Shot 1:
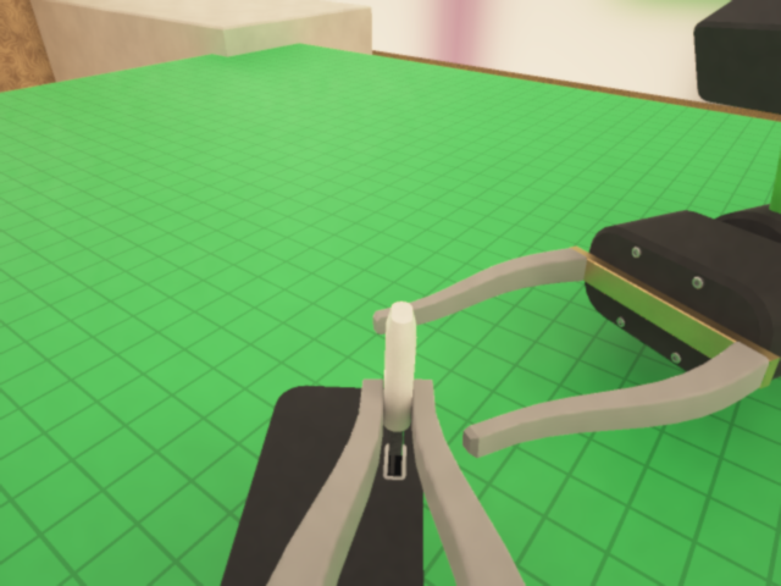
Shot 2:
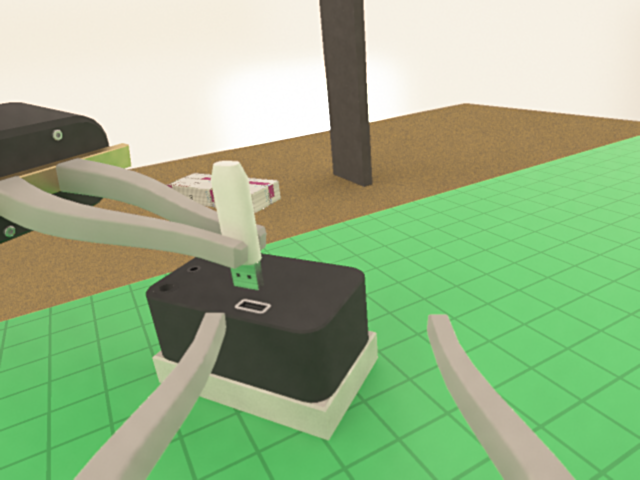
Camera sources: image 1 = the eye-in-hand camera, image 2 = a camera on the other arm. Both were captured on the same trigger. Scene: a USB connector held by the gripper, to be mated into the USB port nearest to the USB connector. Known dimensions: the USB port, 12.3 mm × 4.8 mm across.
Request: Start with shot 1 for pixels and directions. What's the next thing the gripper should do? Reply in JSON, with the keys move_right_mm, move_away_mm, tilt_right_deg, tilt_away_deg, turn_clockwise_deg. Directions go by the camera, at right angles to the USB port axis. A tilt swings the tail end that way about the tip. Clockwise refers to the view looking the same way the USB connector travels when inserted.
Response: {"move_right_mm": 0.0, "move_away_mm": 0.1, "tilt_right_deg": -1, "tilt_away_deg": 0, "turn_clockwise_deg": 2}
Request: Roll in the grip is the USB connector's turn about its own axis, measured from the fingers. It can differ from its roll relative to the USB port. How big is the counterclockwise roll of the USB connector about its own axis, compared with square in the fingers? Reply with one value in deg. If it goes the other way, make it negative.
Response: 0
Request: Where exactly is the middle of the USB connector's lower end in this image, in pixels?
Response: (395, 441)
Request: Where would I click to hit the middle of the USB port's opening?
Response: (395, 461)
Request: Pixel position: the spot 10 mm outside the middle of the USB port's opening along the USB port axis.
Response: (395, 440)
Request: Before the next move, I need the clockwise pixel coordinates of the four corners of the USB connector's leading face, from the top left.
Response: (388, 426), (402, 427), (402, 456), (388, 455)
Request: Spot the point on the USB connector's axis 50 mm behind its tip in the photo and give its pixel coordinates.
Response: (401, 316)
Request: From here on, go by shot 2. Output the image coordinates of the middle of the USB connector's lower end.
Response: (249, 285)
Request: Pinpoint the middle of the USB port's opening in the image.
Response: (252, 306)
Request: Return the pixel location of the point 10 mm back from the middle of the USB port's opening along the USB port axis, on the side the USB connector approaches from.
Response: (249, 285)
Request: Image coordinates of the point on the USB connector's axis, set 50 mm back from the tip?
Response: (227, 167)
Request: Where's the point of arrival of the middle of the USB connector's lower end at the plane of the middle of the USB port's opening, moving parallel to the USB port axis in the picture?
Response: (252, 306)
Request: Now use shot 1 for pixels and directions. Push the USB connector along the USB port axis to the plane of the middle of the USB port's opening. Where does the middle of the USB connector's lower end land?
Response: (395, 461)
